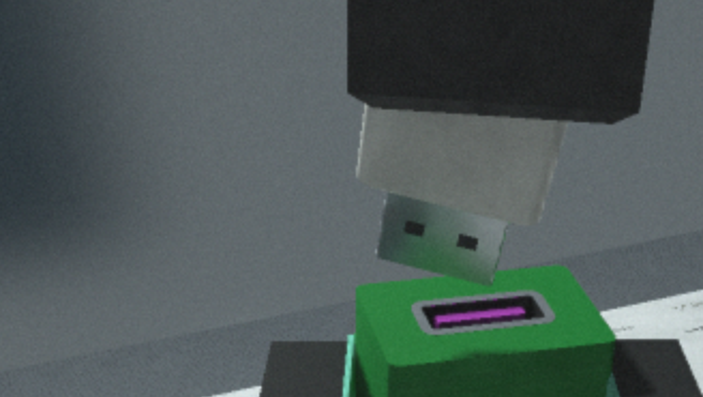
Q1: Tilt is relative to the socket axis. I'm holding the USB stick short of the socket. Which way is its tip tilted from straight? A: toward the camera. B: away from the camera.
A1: B

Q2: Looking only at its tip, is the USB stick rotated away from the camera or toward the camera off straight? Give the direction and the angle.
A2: Away from the camera, 20°

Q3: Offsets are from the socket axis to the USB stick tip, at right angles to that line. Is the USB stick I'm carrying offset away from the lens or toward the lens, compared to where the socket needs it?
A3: It's offset toward the lens.

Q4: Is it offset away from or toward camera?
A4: Toward

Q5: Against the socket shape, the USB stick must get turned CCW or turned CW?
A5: CCW

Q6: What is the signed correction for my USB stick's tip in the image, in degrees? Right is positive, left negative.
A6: 7°

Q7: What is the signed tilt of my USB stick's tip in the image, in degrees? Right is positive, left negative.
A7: -7°

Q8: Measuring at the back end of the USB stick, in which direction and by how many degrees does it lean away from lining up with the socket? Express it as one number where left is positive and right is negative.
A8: -7°

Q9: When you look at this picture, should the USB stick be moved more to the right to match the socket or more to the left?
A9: right

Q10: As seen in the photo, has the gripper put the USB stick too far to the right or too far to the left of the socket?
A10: It has put it too far to the left.
